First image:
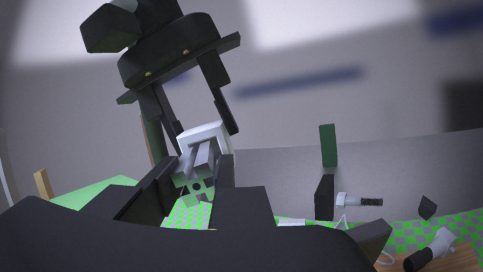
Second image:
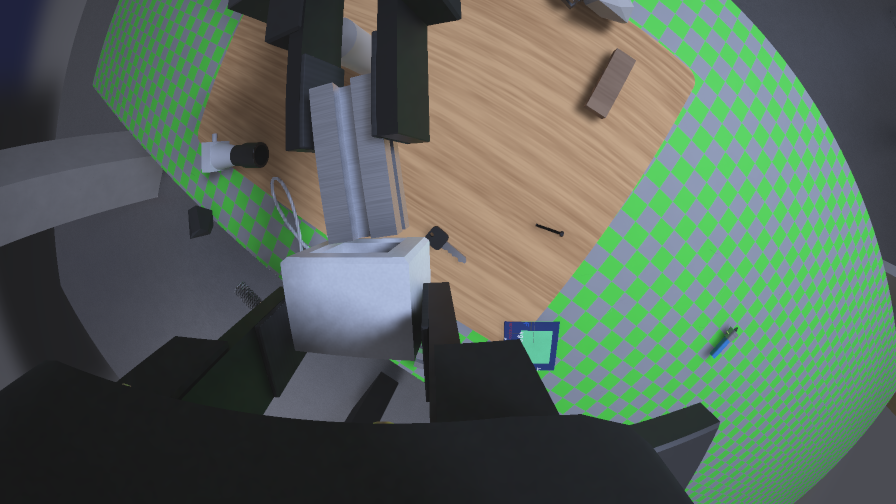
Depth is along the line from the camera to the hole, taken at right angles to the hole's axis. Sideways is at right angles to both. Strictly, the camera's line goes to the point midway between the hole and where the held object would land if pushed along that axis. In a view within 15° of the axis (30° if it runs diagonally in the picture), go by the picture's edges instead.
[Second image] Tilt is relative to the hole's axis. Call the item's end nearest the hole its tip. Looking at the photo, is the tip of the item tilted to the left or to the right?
To the right.
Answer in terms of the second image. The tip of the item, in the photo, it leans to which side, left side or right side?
right
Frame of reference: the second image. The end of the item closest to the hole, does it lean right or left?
It leans right.
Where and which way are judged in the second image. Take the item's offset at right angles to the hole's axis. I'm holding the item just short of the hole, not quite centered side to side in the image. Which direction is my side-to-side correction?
Leftward.
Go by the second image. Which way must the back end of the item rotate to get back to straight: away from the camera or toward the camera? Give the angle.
Toward the camera, 3°
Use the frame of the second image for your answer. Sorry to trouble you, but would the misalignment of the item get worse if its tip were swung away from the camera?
No
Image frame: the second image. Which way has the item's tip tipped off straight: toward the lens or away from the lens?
Toward the lens, by 3°.
